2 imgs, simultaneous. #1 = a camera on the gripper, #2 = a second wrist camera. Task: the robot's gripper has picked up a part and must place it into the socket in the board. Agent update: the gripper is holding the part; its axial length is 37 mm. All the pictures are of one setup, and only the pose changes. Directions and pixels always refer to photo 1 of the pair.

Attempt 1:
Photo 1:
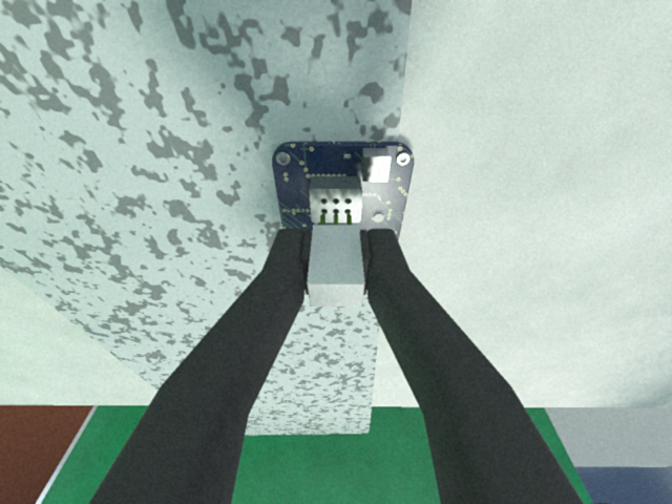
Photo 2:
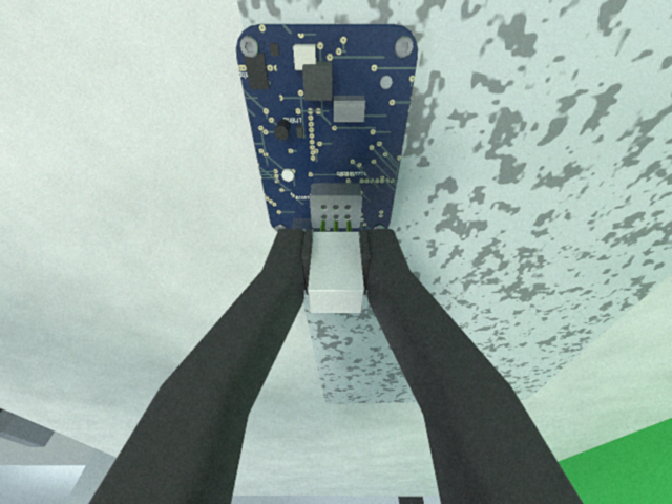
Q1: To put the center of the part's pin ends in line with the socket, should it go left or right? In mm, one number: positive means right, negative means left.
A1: 0.0

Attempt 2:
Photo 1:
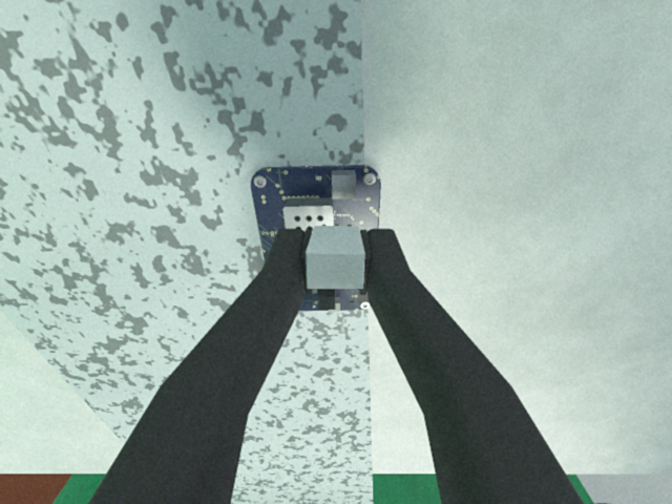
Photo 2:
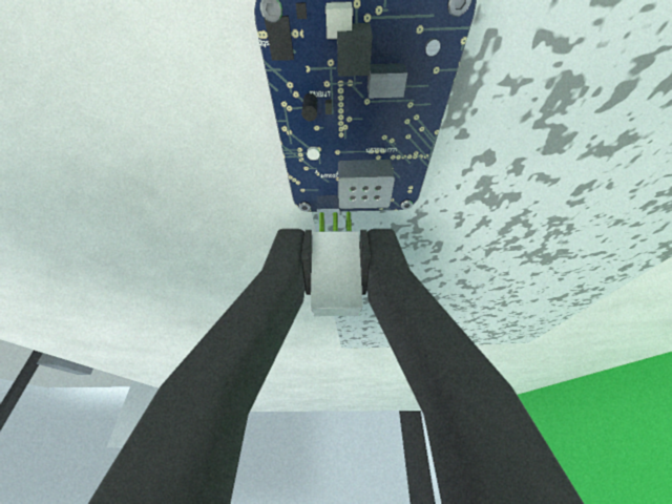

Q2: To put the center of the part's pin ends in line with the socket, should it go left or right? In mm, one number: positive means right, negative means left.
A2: -12.1

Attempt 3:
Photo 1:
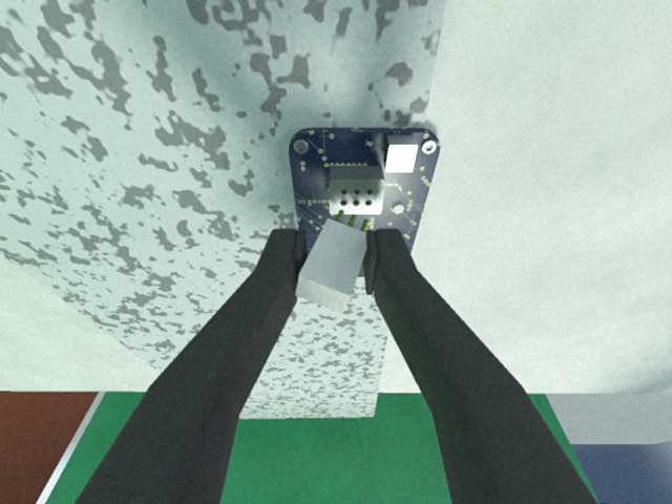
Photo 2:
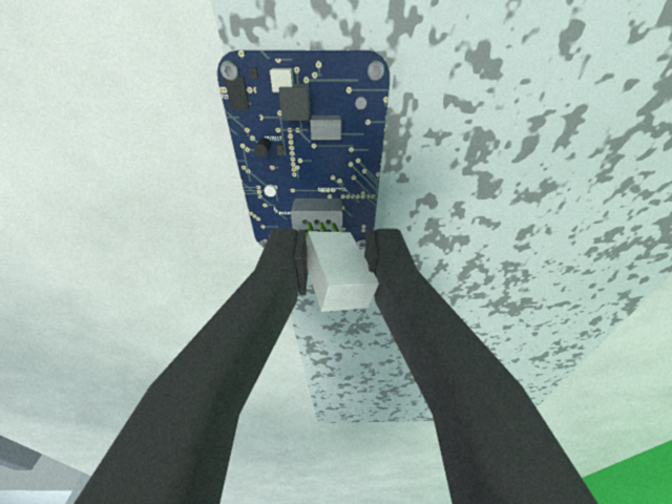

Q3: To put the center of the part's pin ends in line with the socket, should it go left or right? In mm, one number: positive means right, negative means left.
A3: 2.3

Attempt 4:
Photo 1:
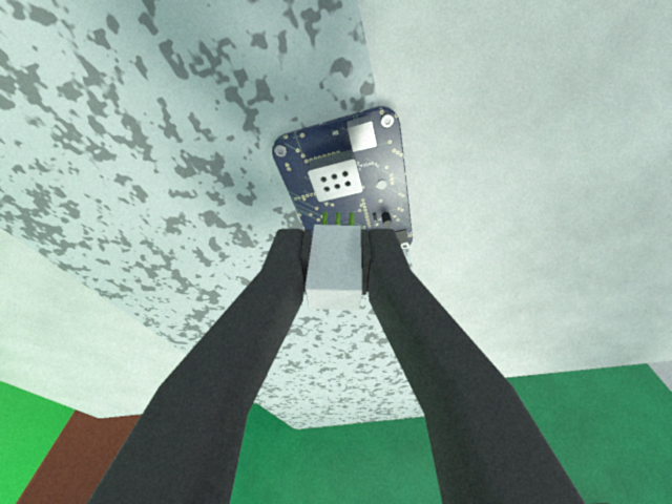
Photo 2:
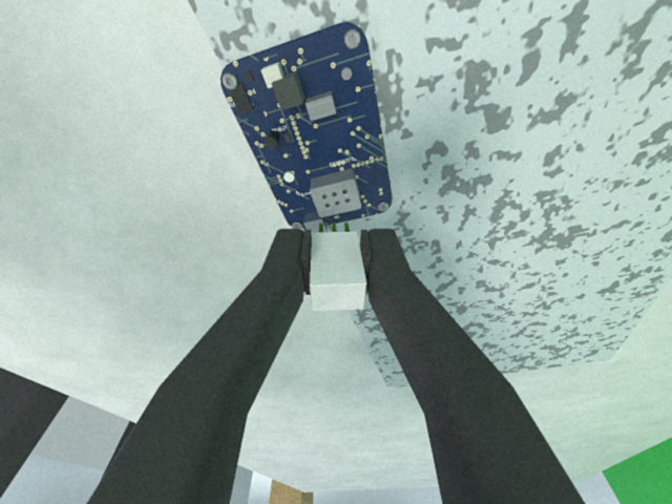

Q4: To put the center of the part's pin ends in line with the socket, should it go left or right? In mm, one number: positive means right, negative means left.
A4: -1.0
